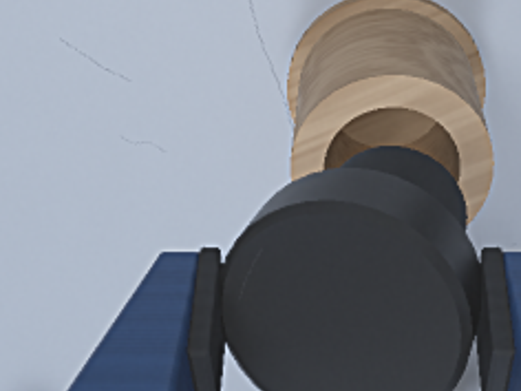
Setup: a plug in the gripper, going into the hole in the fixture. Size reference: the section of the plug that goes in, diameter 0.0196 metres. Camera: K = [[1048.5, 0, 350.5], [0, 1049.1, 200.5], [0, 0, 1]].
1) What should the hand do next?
Swing the plug's rear end 14 deg to the right and 6 deg further from the camera, pivoting on its leading end. Shift the plug 4.8 mm further from the camera. Then guide it straight in.
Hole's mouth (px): (392, 169)
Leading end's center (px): (395, 213)
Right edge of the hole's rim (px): (460, 164)
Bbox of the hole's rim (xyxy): [323, 107, 460, 228]
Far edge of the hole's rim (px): (396, 228)
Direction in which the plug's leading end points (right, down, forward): [0.25, -0.40, 0.88]
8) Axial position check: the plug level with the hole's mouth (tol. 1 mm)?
No
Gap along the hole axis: 21.1 mm
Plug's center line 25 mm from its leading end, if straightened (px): (404, 330)
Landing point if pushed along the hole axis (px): (390, 140)
